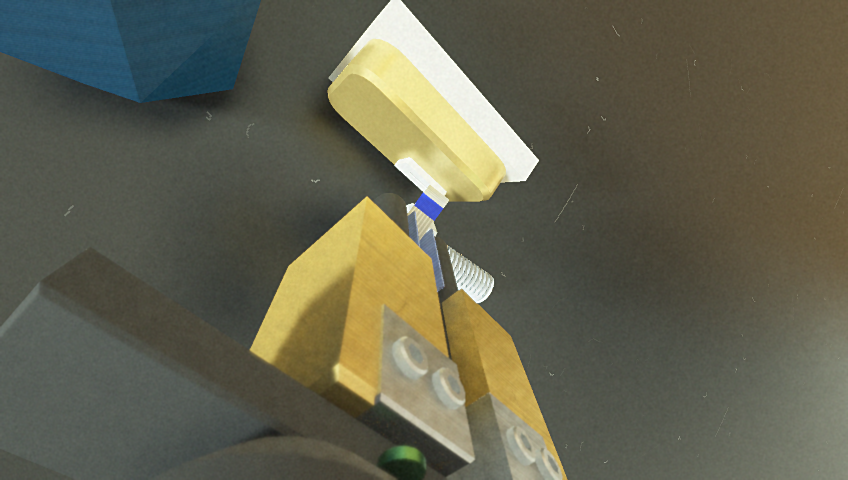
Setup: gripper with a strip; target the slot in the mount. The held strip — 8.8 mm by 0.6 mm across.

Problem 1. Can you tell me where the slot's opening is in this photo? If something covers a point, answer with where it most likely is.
(418, 181)
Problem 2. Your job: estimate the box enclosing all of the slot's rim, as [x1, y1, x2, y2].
[408, 172, 428, 189]
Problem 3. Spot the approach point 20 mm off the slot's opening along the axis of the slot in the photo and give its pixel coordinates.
(389, 221)
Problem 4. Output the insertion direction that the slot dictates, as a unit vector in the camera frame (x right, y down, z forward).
[0.56, -0.81, 0.20]
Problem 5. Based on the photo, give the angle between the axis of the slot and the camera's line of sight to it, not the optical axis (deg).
72
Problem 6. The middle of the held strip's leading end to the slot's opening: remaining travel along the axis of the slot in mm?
3.9 mm
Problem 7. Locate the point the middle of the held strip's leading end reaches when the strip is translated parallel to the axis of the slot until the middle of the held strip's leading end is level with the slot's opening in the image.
(445, 183)
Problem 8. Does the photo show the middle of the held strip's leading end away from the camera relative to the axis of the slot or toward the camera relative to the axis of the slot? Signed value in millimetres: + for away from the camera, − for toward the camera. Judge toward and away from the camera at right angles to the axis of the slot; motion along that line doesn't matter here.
-15.4
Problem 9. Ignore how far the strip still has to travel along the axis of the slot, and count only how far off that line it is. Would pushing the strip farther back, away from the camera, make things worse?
No
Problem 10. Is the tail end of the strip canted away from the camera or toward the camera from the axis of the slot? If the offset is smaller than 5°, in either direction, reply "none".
Toward
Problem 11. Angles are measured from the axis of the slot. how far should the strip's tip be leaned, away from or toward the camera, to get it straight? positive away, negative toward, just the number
-9°
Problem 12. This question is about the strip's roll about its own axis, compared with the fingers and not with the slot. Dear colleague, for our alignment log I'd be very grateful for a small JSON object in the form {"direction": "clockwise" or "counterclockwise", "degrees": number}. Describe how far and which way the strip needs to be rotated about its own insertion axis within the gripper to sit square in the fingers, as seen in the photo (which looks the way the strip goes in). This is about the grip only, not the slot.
{"direction": "clockwise", "degrees": 18}
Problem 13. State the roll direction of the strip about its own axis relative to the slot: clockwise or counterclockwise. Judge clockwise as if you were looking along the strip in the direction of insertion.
Counterclockwise
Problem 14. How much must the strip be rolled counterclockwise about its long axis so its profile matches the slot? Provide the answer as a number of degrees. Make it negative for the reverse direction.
-18
